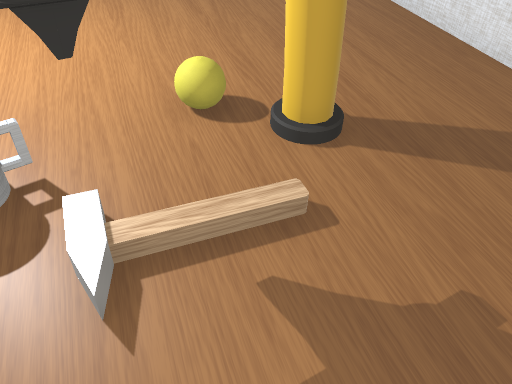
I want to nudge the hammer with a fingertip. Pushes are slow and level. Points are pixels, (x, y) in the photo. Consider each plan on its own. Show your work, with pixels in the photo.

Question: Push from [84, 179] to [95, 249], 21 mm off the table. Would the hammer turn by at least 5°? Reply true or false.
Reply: Center of mass: [101, 238]
Looking along the push, its line passes 5 mm right of the center of mass.
Pushing on the right turns it counterclockwise.
Answer: true

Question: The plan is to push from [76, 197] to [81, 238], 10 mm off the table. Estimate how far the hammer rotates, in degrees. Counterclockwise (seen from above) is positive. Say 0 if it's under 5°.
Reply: Center of mass: [101, 238]
Looking along the push, its line passes 16 mm right of the center of mass.
Pushing on the right turns it counterclockwise.
Answer: 13

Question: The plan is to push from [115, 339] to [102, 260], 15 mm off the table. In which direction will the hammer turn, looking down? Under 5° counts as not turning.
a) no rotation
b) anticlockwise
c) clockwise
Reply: Center of mass: [101, 238]
Looking along the push, its line passes 2 mm left of the center of mass.
The fingertip meets that side 74° from head-on, so it slides along it, and the force ends up left of the center of mass.
That turns it clockwise.
Answer: c
